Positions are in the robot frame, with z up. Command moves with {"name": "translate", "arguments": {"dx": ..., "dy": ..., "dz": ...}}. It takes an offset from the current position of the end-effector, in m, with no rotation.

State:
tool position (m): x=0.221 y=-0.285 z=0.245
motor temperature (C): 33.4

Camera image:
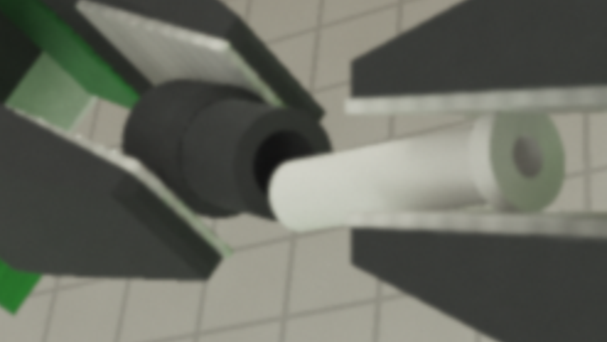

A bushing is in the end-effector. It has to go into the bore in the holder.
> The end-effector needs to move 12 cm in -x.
{"name": "translate", "arguments": {"dx": -0.120, "dy": 0.000, "dz": 0.000}}
